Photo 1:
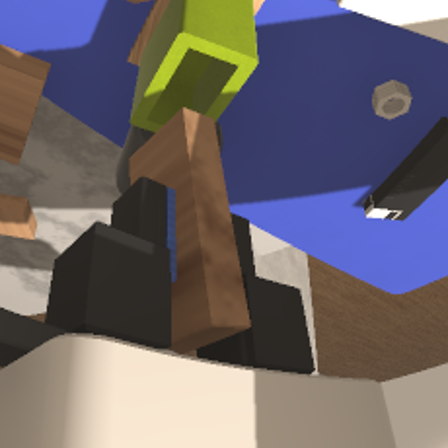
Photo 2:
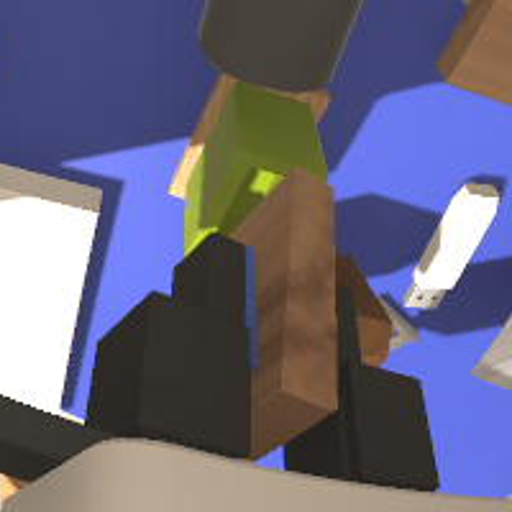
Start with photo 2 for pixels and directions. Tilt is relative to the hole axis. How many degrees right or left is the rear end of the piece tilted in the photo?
8° left.
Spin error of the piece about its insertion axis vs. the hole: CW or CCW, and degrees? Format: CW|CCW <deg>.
CW 12
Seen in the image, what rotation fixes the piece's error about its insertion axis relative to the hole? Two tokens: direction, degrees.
anticlockwise 12
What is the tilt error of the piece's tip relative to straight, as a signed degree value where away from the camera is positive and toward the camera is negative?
+4°
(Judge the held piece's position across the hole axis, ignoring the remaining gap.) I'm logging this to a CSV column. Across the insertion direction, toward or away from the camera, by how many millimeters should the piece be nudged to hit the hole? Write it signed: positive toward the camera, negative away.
-9.1
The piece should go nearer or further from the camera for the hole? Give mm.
Further, 9.1 mm.
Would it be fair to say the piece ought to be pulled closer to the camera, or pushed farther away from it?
pushed
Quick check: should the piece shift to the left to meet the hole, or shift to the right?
It should shift to the left.
